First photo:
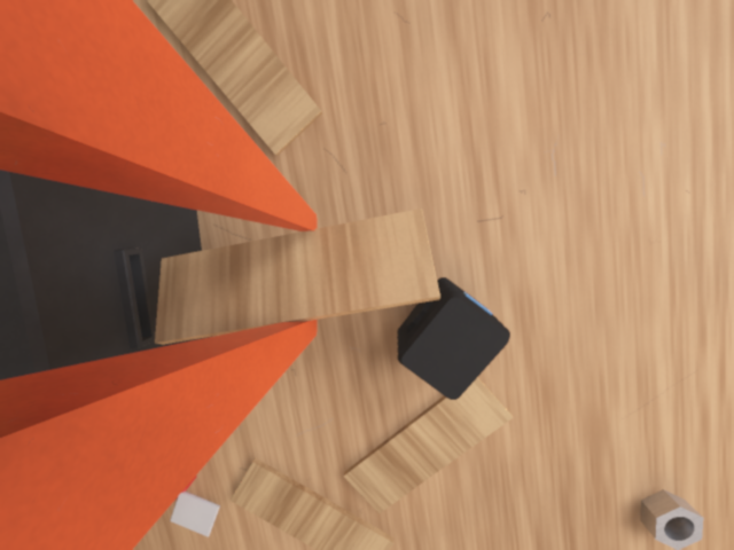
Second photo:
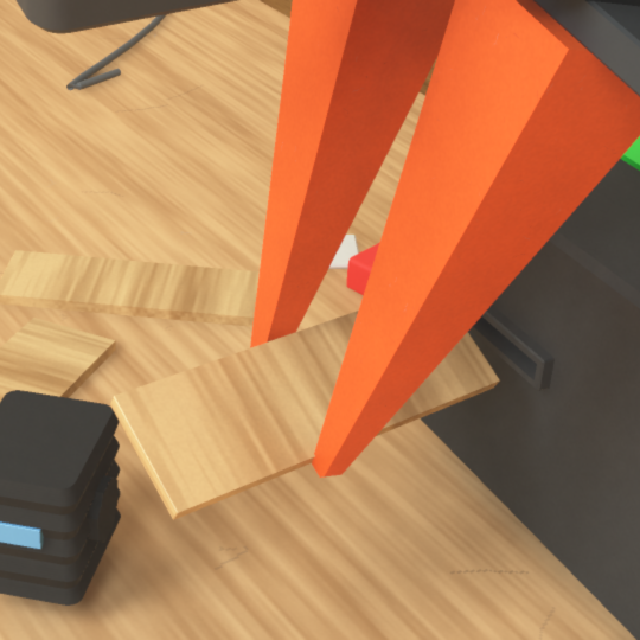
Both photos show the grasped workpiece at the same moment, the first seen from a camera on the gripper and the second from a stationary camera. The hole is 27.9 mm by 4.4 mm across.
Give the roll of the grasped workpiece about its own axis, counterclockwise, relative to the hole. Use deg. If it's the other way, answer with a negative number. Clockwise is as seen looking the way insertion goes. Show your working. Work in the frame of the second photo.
Across its leading end, its midline runs from (433, 287) to (497, 384)
Matched to the hole, that would run from (425, 307) to (506, 363)
So it's rolled about 28° clockwise
Answer: -28
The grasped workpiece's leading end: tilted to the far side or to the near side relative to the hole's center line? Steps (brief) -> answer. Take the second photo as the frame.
If it were straight, the grasped workpiece would be seen about 58° from end-on
It's seen about 52° from end-on
Its rear end leans 58 - 52 = 6° to the near side, so its leading end points to the far side
Answer: far side
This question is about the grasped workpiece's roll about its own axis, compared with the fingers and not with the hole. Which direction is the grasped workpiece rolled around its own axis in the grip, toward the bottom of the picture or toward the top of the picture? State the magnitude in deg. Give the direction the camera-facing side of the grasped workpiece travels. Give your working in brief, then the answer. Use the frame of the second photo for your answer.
Across its leading end, its midline runs from (433, 287) to (497, 384)
Square in the fingers, that would run from (427, 299) to (504, 371)
So it's rolled about 19° toward the bottom of the picture
Answer: 19° down
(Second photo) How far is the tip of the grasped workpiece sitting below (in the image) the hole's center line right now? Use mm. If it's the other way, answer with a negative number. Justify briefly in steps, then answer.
Leading end at (464, 334), hole at (498, 340)
Gap along the axis ≈ 9.7 mm
Pushed straight in, it lands at (500, 325)
Its miss has a component of 13.9 px toward the top of the picture
Scale that way ≈ 4.42 px/mm
Offset = 13.9 / 4.42 = 3.1 mm
Answer: -3.1
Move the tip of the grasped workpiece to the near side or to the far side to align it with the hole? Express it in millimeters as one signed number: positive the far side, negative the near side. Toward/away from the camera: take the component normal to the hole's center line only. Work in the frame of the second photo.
+2.2
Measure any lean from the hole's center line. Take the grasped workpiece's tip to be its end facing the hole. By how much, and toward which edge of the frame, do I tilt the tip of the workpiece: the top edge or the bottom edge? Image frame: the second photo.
5° toward the bottom edge
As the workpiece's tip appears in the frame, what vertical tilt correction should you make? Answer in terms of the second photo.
Tip tilted down
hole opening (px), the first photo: (141, 297)
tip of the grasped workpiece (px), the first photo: (161, 300)
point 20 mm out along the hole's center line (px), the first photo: (200, 295)
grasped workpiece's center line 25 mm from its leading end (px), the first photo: (237, 286)
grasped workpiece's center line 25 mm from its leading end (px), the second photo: (377, 368)
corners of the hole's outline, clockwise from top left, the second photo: (465, 302), (536, 364), (534, 380), (463, 318)
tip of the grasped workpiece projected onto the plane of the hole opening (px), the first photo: (132, 301)
